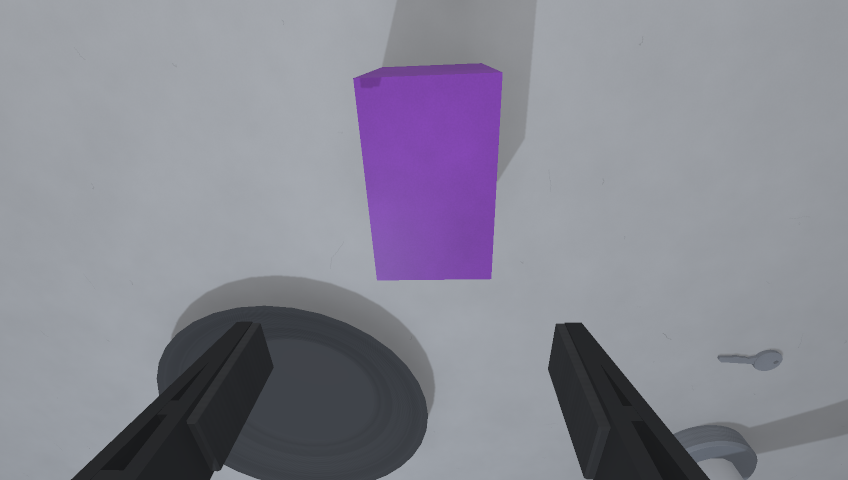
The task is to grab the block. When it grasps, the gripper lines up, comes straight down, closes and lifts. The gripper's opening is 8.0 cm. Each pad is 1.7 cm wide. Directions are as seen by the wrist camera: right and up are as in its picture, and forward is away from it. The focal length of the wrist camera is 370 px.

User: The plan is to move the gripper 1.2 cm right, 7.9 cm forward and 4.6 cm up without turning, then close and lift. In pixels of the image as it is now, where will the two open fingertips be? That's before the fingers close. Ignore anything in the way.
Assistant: (358, 208) and (520, 206)

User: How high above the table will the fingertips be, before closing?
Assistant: 8.3 cm

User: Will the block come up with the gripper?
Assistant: Yes

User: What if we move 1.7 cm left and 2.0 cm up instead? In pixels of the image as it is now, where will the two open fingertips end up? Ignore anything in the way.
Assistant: (209, 275) and (490, 274)

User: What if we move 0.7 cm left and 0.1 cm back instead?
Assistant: (242, 346) and (528, 347)

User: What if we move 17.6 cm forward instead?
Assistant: (365, 279) and (470, 279)
